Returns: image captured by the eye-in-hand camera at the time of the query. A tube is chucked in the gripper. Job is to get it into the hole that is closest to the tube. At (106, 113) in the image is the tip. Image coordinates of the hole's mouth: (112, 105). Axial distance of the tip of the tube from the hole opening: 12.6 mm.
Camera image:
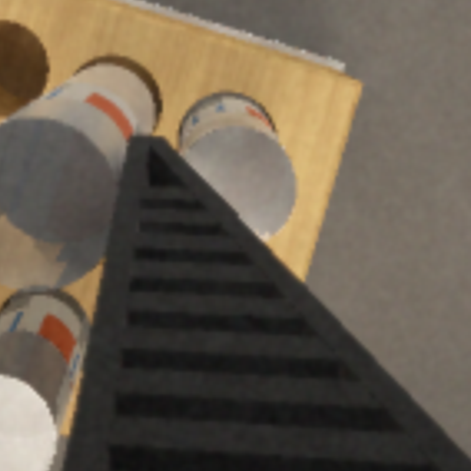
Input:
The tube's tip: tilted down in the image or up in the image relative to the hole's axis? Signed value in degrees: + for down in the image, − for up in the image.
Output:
0
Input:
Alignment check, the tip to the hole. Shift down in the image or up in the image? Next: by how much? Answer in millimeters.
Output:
0.0 mm
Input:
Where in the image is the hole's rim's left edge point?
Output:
(63, 104)
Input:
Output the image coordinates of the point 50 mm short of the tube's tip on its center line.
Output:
(69, 159)
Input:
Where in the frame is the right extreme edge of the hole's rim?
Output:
(162, 105)
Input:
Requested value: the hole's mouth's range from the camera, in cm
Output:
19.1 cm
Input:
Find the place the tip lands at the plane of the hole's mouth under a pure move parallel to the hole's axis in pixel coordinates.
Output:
(112, 105)
